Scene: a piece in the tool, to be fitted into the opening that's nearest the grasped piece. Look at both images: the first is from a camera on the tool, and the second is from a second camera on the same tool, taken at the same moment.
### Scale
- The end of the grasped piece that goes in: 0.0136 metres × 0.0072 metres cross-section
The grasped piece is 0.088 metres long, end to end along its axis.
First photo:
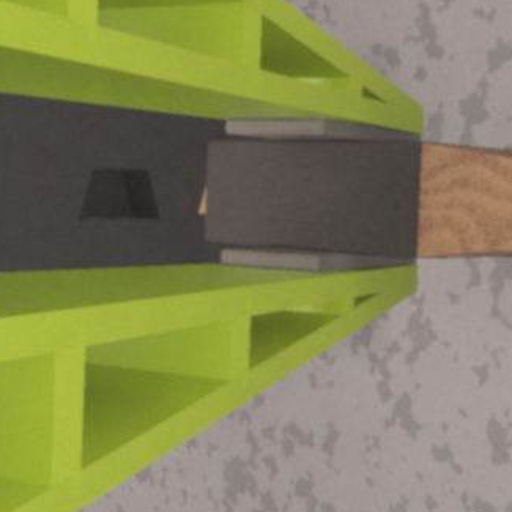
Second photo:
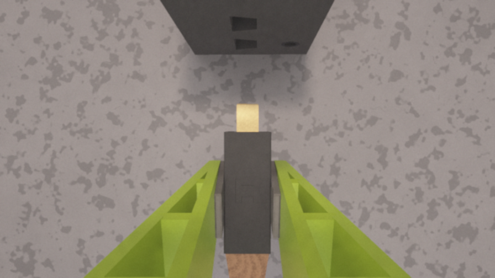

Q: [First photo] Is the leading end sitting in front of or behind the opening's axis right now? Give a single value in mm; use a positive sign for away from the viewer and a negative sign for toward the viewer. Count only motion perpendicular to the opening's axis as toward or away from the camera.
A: +4.3

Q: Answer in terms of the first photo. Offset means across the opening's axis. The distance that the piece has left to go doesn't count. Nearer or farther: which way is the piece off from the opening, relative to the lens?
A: Farther

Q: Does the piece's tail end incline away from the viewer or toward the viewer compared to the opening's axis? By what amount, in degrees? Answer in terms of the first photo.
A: Away, 3 degrees

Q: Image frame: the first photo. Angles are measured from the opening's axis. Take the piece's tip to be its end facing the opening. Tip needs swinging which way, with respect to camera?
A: Away from the camera.

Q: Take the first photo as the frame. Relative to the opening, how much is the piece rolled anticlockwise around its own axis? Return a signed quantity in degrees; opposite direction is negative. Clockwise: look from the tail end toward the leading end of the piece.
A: -1
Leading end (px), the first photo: (232, 191)
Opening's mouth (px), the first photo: (120, 194)
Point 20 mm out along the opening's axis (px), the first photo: (185, 197)
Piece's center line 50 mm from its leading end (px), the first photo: (476, 202)
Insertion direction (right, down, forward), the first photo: [-0.74, -0.04, 0.67]
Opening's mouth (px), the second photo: (243, 24)
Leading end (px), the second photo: (247, 104)
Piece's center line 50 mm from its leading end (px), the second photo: (247, 248)
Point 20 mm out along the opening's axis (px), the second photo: (243, 83)
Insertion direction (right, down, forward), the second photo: [0.00, -1.00, 0.03]
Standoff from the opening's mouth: 26.7 mm
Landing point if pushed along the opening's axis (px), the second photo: (247, 28)
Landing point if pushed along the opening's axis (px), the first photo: (143, 187)
